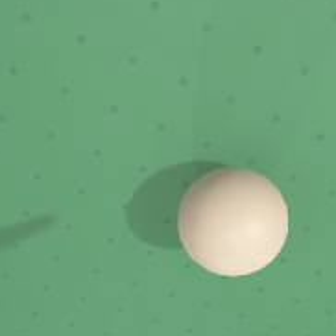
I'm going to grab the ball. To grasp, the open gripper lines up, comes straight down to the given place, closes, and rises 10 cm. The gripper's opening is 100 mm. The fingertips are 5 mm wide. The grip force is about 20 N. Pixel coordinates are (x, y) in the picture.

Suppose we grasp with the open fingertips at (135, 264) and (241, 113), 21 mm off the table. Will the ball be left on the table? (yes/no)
yes
